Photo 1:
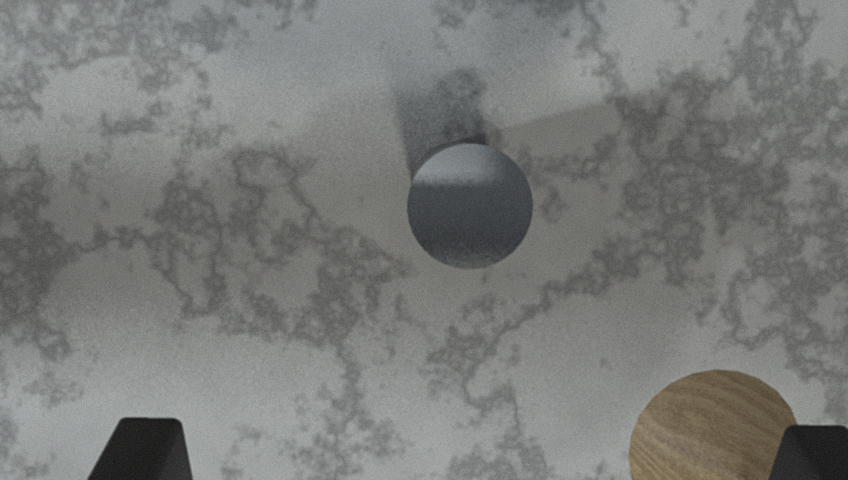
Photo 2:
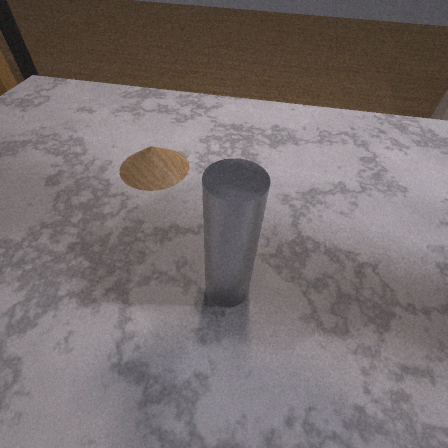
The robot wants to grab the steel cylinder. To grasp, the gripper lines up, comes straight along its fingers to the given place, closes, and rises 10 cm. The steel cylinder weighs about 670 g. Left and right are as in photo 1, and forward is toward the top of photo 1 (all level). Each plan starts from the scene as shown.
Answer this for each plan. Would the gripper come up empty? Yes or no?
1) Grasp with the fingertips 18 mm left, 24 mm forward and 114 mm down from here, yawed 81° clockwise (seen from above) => Yes
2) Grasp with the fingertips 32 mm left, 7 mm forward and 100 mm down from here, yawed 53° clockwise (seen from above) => Yes
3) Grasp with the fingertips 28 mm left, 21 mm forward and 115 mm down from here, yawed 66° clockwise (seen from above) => Yes
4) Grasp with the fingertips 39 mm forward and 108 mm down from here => No
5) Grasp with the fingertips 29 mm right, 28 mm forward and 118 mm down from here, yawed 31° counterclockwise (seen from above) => Yes
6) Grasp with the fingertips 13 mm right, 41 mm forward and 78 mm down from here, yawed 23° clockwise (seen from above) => No
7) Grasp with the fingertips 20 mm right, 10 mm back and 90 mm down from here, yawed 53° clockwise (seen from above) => Yes
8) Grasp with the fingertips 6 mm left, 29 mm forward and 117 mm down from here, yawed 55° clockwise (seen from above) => No
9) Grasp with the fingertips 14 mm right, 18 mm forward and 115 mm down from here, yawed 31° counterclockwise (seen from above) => Yes
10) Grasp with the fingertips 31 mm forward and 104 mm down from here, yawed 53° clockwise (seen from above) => No
